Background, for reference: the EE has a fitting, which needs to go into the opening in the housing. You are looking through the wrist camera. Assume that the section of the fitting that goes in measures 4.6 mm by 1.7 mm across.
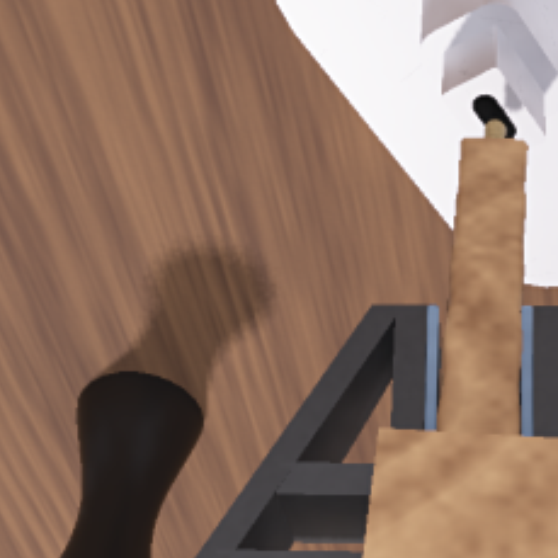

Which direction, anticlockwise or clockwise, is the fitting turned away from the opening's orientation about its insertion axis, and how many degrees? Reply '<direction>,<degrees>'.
clockwise,33.5
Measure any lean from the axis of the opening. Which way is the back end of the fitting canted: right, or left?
It's canted left.
